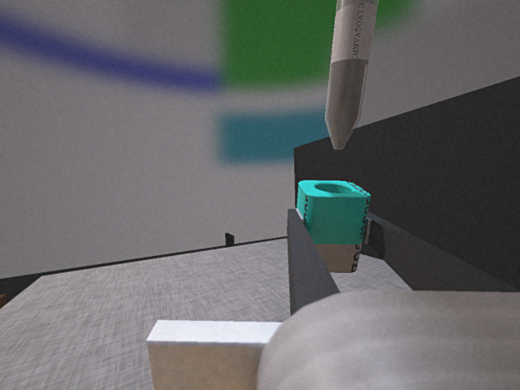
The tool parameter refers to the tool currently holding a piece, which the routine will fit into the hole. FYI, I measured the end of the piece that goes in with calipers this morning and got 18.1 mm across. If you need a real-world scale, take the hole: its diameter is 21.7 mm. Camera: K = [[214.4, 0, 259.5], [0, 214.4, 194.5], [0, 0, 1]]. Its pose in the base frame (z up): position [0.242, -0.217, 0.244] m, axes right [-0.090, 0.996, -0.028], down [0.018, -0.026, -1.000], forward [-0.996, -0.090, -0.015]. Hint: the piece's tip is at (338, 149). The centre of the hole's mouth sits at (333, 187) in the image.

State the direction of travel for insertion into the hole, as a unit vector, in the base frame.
[-0.30, -0.07, -0.95]
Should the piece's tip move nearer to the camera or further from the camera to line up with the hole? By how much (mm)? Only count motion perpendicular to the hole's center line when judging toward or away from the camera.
Unclear from this view: somewhere between 7.0 mm nearer and 3.0 mm further. I'd look again from closer, or from another side.
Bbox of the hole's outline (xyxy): [314, 182, 352, 192]
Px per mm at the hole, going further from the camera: 0.4
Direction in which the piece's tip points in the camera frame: [-0.02, 0.95, 0.31]
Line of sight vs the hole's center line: 75 deg
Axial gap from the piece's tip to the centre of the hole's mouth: 22.4 mm
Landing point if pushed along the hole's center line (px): (333, 187)
